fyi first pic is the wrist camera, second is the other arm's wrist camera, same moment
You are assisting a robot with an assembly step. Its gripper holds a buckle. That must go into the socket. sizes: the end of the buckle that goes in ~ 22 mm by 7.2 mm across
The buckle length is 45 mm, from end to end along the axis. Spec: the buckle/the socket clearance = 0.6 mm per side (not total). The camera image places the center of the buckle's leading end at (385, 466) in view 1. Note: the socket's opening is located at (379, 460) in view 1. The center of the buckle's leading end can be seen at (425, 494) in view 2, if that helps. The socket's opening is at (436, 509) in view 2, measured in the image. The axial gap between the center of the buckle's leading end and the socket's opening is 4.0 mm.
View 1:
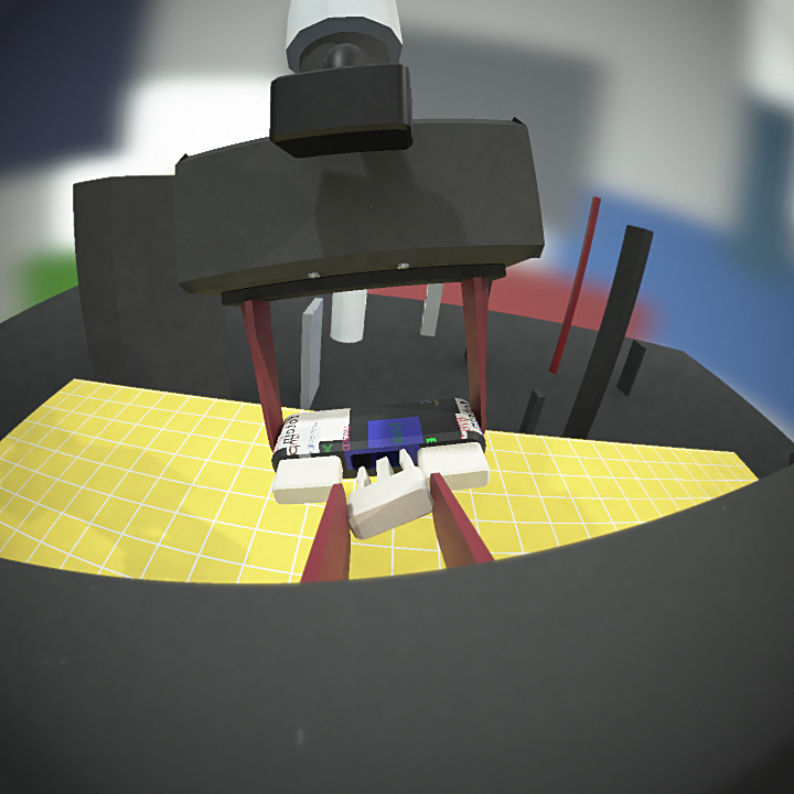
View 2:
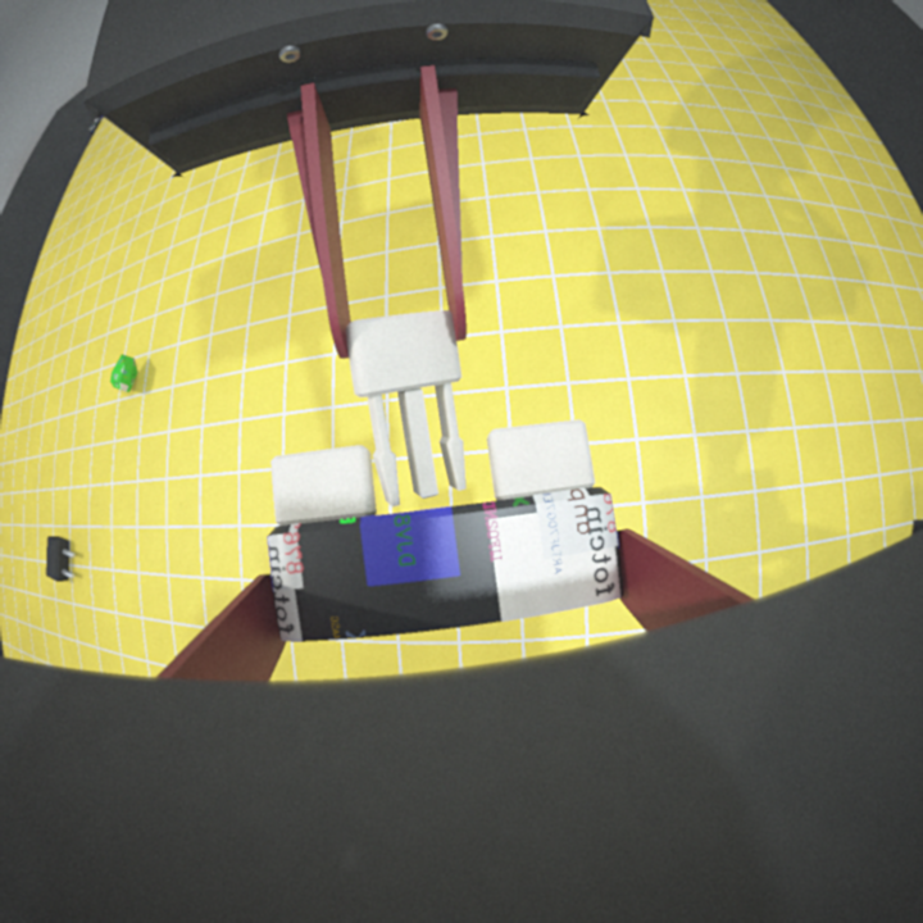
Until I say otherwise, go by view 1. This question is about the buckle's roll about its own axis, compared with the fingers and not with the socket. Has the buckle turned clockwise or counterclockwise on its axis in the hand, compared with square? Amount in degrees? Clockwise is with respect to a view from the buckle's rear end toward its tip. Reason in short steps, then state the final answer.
Across its tip, its midline runs from (362, 475) to (407, 456)
Square in the fingers, that would run from (360, 468) to (409, 463)
So it's rolled about 18° counterclockwise
Final answer: 18° counterclockwise
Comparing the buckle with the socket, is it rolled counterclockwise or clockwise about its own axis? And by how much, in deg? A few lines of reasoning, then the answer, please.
Across its tip, its midline runs from (362, 475) to (407, 456)
Matched to the socket, that would run from (360, 468) to (409, 463)
So it's rolled about 18° counterclockwise
Final answer: 18° counterclockwise
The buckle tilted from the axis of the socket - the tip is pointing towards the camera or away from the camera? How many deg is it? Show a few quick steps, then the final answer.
If it were straight, the buckle would be seen about 39° from end-on
It's seen about 19° from end-on
Its rear end leans 39 - 19 = 20° towards the camera, so its tip points away from the camera
Final answer: 20° away
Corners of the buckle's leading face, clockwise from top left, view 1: (358, 468), (404, 448), (411, 464), (366, 483)
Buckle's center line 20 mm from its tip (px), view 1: (387, 484)
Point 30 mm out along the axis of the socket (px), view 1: (381, 513)
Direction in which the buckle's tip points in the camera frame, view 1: [-0.07, -0.15, 0.99]
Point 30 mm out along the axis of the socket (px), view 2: (422, 395)
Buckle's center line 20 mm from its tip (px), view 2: (413, 416)
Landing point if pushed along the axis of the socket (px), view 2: (427, 510)
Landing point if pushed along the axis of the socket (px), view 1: (384, 459)
